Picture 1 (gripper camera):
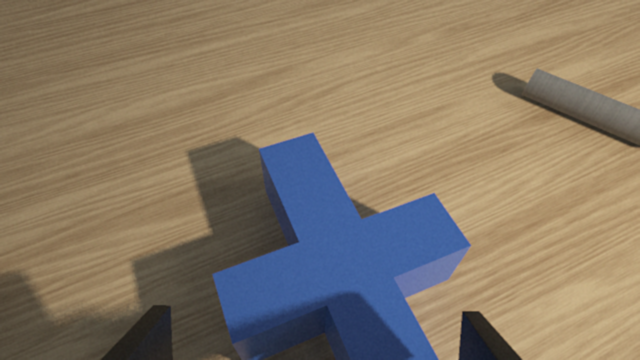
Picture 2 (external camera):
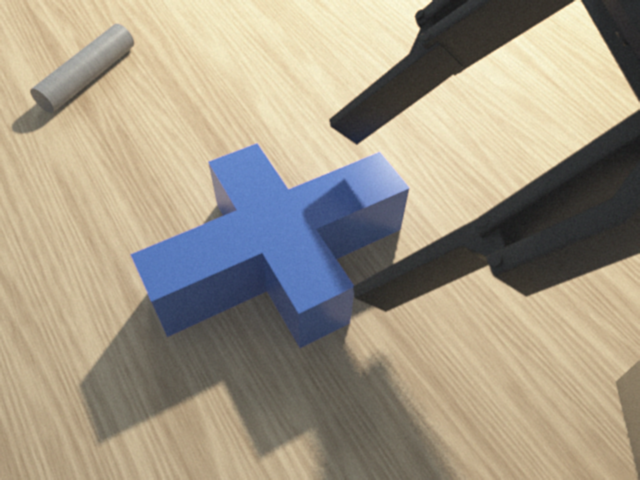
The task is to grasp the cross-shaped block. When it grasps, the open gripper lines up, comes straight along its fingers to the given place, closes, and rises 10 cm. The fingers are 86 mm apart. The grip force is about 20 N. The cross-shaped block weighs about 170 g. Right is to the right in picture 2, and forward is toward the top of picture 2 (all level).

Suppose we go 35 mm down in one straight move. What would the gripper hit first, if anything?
The cross-shaped block
